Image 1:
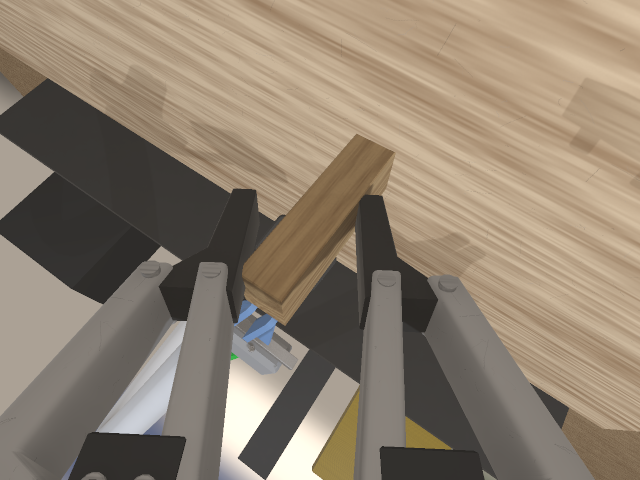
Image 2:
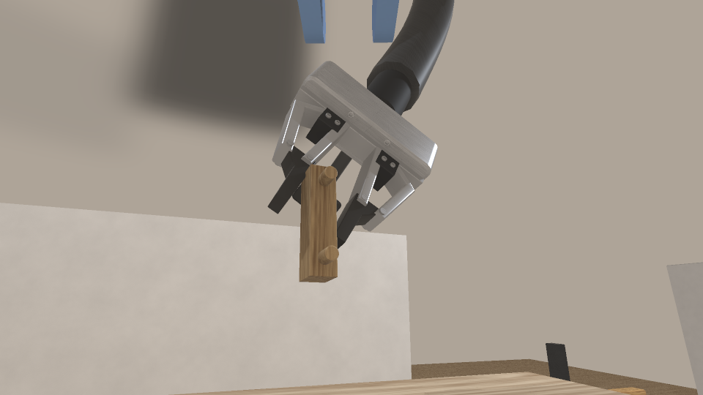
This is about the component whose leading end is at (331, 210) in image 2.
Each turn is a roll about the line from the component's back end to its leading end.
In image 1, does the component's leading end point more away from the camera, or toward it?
away
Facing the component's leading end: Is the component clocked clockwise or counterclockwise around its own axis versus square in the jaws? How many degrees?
31 degrees counterclockwise
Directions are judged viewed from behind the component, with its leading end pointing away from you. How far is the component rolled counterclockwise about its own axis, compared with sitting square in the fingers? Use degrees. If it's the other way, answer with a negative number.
-31
